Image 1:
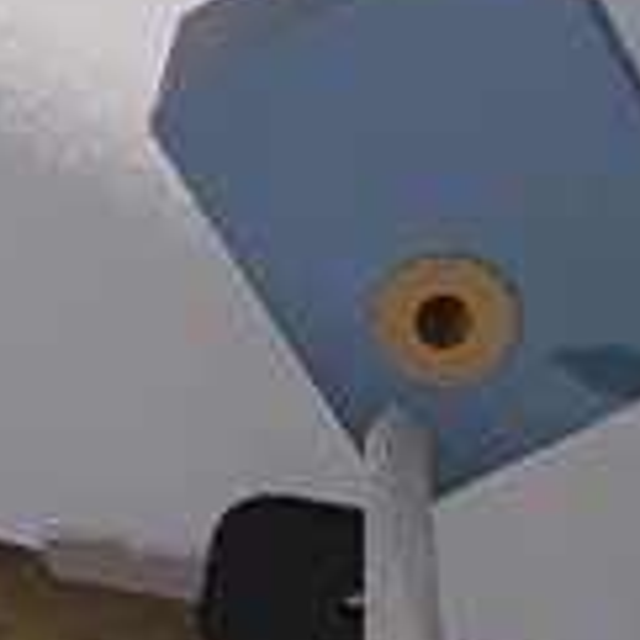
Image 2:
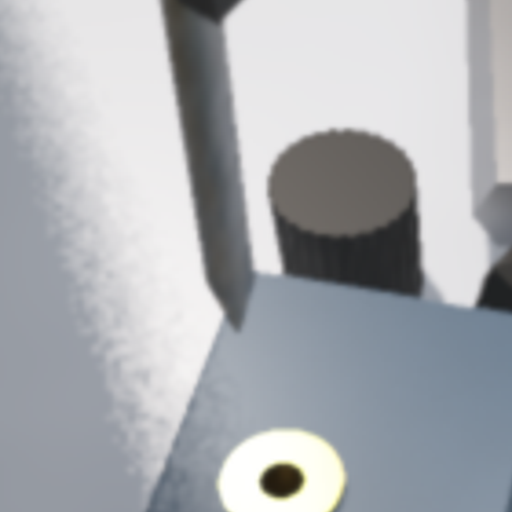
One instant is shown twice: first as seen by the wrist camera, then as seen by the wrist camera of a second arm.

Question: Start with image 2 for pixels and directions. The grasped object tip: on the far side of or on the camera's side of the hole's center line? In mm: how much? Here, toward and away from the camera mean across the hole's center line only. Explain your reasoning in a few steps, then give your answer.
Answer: Image 2: leading end at [237, 329], hole at [281, 480]
Image 1: leading end at [393, 406], hole at [443, 321]
Let g be the gap along the axis, d the offset away from image 2's camera, and s the offset to the right in image 2
s ≈ -1.0 mm
In image 2 it looks 18.2 mm out along the axis: 0.57 g + 0.82 d = 18.2
In image 1 it looks 7.3 mm out along the axis: 0.45 g - 0.57 d - 0.68 s = 7.3
Solving: g = 22.8 mm, d = 6.4 mm
Answer: 6.4 mm to the far side

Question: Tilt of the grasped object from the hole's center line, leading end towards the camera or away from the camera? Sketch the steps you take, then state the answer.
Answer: Leading end at [237, 329]
30 mm back along its center line: [207, 118]
If it were straight, that would be at [189, 131]
The difference has a component of 10.7 px away from the camera
At about 7.1 px/mm, that's 10.7 / 7.1 = 1.5 mm
Its back end leans asin(1.5 / 30) = 3° that way, so its leading end points towards the camera
Answer: towards
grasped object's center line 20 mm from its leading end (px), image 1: [398, 509]
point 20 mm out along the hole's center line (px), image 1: [454, 417]
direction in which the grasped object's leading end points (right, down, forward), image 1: [0.00, -0.25, 0.97]
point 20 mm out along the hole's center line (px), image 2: [259, 383]
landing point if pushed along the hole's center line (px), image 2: [264, 443]
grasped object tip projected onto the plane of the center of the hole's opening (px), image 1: [388, 299]
